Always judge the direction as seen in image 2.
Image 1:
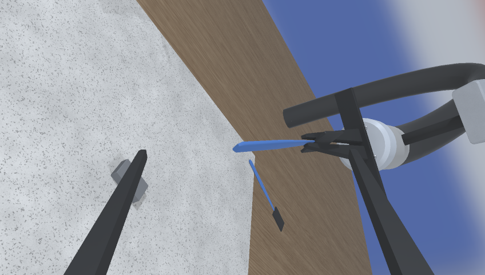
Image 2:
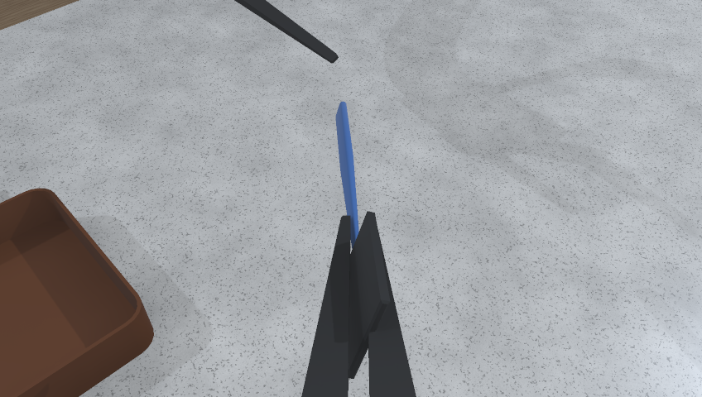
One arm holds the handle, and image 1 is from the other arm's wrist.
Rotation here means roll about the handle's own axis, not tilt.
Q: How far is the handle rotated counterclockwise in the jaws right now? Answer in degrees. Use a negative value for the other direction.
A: -18
